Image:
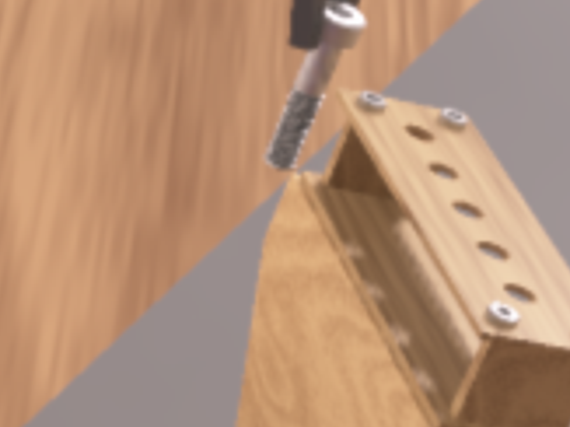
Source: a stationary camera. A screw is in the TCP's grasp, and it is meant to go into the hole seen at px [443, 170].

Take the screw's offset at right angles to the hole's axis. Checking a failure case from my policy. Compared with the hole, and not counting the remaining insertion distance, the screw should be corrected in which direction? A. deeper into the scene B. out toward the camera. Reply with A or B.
A
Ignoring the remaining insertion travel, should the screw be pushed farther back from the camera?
Yes.
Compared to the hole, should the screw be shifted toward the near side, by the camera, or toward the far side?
Toward the far side, 27.8 mm.
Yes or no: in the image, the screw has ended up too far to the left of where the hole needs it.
Yes
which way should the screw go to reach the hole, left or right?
right
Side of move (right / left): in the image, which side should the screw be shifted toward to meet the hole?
Right
